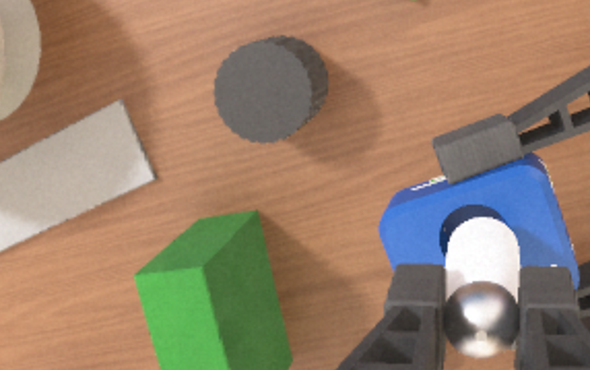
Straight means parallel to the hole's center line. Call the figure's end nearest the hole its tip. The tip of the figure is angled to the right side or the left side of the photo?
It is angled to the left side.
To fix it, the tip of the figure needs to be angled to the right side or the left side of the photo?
It needs to be angled to the right side.
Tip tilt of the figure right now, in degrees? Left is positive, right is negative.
+1.5°
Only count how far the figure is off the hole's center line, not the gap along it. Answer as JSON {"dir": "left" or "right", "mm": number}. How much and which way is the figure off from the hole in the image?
{"dir": "right", "mm": 2}
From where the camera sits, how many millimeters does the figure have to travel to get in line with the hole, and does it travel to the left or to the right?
2 mm, to the left
